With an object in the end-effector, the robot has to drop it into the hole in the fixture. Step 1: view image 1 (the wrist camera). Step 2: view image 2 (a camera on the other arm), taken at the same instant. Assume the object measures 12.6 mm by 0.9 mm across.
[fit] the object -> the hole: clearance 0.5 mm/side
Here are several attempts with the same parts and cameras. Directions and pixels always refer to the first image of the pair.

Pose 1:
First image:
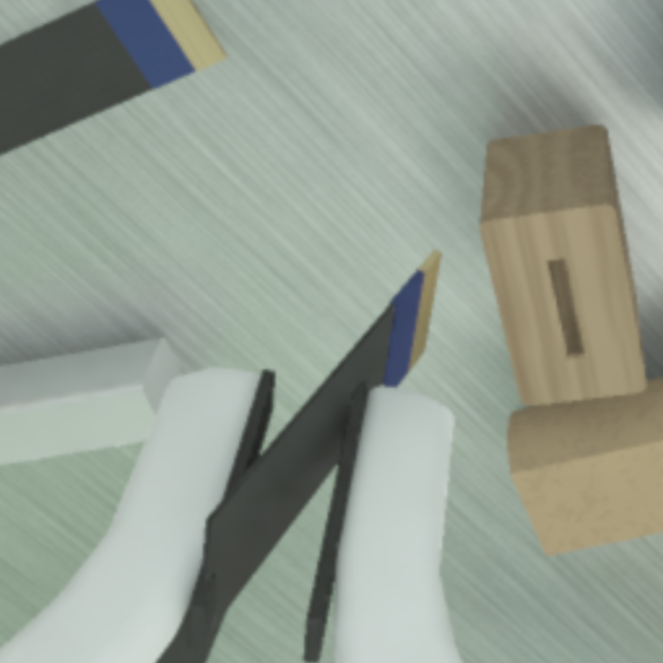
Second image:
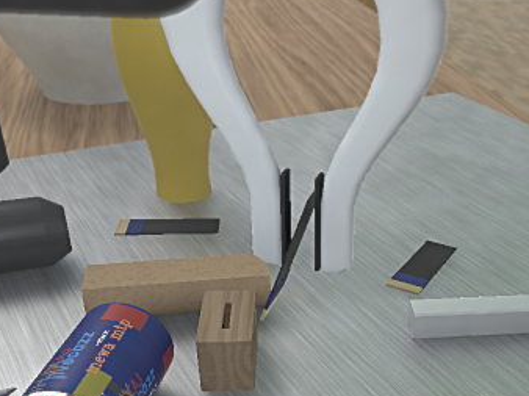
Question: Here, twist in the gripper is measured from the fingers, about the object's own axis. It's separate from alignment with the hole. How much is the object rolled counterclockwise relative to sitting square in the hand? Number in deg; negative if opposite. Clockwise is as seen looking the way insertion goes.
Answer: -3
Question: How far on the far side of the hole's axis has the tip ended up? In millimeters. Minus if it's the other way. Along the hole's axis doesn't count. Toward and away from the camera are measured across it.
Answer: -8
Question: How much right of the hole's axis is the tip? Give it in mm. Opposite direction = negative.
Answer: -15
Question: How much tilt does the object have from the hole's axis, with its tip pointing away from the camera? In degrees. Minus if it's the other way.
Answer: 5
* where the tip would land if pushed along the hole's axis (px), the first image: (437, 247)

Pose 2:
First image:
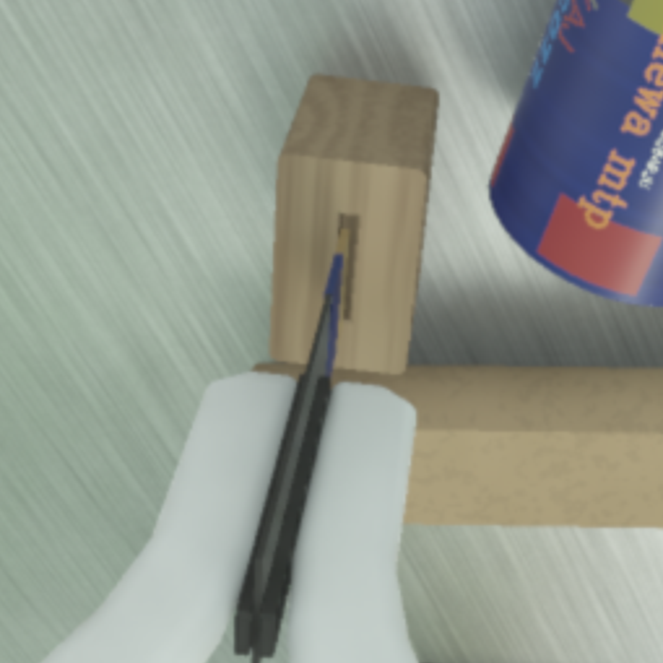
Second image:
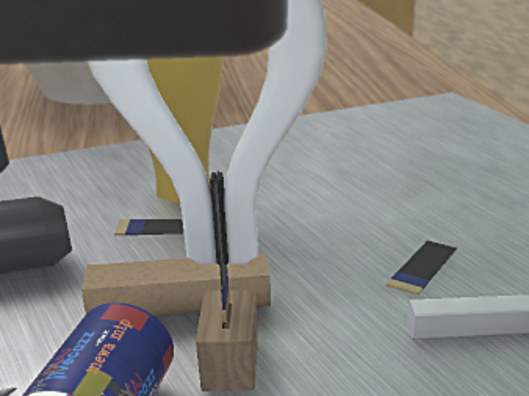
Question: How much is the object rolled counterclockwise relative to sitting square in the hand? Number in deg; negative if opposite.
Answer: 0
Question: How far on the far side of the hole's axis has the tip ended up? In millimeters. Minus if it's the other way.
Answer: 0
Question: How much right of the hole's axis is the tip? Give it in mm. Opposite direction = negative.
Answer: 0
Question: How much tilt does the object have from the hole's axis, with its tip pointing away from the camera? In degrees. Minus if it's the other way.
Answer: 0
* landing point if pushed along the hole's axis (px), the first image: (344, 269)

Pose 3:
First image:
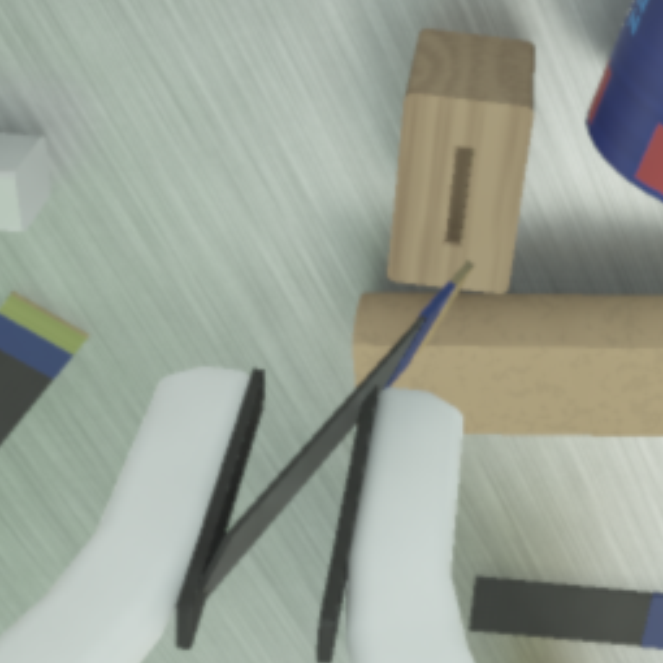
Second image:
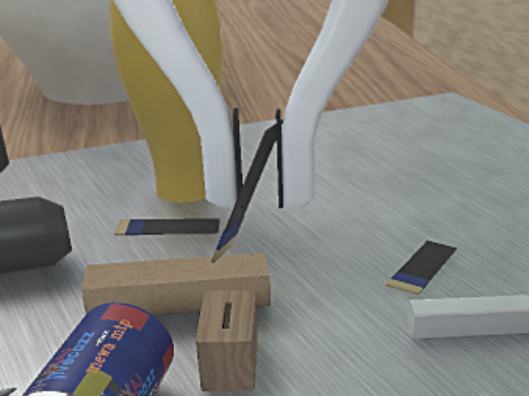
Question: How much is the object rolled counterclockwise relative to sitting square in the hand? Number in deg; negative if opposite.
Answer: -20
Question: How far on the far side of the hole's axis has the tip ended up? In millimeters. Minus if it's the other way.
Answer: 0
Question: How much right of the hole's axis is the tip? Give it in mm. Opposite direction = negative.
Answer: 0
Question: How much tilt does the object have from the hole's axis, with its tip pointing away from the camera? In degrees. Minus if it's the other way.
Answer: 3
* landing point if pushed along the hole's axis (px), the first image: (459, 194)
